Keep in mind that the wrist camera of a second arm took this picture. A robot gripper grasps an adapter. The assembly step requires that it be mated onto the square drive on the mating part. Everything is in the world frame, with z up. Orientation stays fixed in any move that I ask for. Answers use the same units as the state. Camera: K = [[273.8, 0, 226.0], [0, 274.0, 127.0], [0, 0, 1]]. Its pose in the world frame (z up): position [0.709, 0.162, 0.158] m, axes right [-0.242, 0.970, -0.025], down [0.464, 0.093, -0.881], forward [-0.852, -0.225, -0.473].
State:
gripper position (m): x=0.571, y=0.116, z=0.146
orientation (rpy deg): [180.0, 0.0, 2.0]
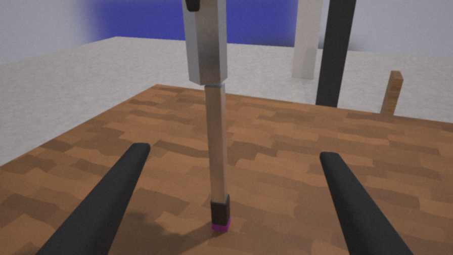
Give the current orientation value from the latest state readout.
[180.0, 0.0, 2.0]
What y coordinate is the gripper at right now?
0.116
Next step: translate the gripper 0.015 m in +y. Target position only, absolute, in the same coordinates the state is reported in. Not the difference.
x=0.571, y=0.131, z=0.146
